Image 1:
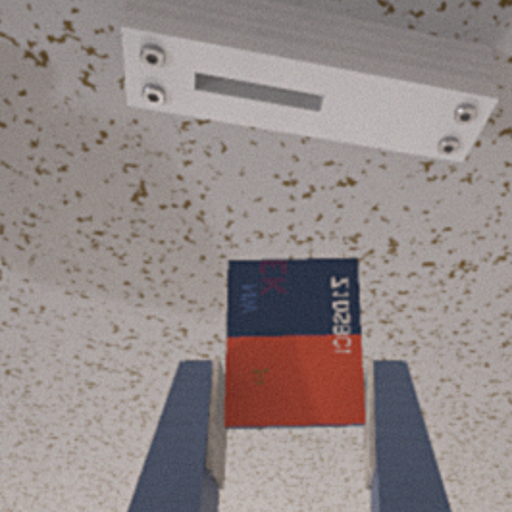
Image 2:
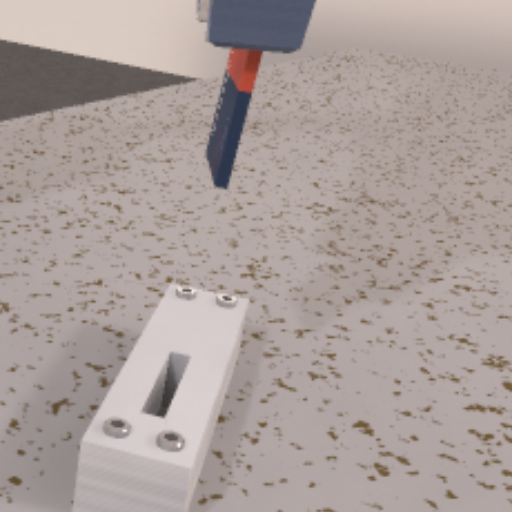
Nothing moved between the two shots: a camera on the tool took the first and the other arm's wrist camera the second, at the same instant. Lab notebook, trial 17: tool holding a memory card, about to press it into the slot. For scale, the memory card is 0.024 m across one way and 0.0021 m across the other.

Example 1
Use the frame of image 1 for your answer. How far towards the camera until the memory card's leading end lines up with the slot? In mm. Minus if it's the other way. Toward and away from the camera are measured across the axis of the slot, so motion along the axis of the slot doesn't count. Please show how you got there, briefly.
Image 1: leading end at x=293, y=261, slot at x=259, y=92
Image 2: leading end at x=215, y=170, slot at x=167, y=382
Let g be the gap along the axis, d the offset away from image 1's camera, and s the offset to the right in image 1
s ≈ 7.7 mm
In image 1 it looks 27.3 mm out along the axis: 0.67 g + 0.74 d - 0.03 s = 27.3
In image 2 it looks 2.1 mm across the axis (right is positive): 1.0 d = 2.1
Solving: g = 38.8 mm, d = 2.1 mm
Final answer: +2.1

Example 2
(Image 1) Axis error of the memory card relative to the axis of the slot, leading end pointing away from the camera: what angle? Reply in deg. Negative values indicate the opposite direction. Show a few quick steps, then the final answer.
Leading end at x=293, y=261
30 mm back along its center line: x=295, y=415
If it were straight, that would be at x=290, y=411
The difference has a component of 4.8 px further from the camera
At about 2.19 px/mm, that's 4.8 / 2.19 = 2.2 mm
Its back end leans asin(2.2 / 30) = 4° that way, so its leading end points nearer to the camera
Final answer: -4

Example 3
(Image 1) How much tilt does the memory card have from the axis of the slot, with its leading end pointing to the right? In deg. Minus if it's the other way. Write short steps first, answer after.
Leading end at x=293, y=261
30 mm back along its center line: x=295, y=415
If it were straight, that would be at x=290, y=411
The difference has a component of 5.6 px to the right
At about 5.88 px/mm, that's 5.6 / 5.88 = 1.0 mm
Its back end leans asin(1.0 / 30) = 2° that way, so its leading end points to the left
Final answer: -2

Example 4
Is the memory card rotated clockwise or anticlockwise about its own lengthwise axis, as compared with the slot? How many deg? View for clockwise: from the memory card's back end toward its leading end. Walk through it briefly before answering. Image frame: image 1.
Across its leading end, its midline runs from x=228, y=262 to x=357, y=259
Matched to the slot, that would run from x=228, y=255 to x=355, y=266
So it's rolled about 12° anticlockwise
Final answer: anticlockwise, 12°
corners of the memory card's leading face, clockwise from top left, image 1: x=227, y=259, x=358, y=256, x=357, y=262, x=229, y=265
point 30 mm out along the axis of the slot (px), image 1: x=253, y=212
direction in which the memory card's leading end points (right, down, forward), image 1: [-0.02, -0.95, 0.30]
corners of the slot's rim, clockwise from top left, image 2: x=170, y=351, x=191, y=356, x=164, y=418, x=140, y=412
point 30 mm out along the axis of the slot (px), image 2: x=193, y=230
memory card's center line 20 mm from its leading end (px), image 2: x=245, y=53
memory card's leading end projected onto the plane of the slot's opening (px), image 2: x=181, y=366
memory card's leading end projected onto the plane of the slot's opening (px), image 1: x=296, y=103
